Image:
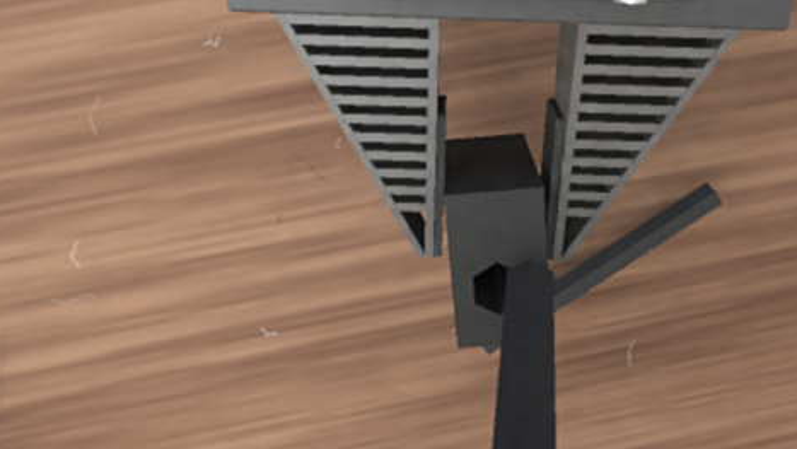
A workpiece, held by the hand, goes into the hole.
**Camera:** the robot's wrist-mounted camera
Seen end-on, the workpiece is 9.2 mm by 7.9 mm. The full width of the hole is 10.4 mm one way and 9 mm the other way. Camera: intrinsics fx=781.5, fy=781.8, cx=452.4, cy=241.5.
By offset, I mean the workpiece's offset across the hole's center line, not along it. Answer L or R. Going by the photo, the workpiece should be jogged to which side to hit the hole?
L
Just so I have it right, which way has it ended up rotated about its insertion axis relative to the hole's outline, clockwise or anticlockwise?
Clockwise
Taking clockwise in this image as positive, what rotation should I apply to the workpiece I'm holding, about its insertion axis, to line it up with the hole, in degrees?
-4°
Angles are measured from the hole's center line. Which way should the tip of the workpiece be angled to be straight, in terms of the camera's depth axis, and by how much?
Away from the camera, 6°
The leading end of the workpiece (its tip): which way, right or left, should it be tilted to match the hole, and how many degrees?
Left, 7°
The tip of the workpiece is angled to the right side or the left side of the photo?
It is angled to the right side.
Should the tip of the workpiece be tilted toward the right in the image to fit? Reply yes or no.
no
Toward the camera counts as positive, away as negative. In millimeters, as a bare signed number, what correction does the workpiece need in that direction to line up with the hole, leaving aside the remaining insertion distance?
-1
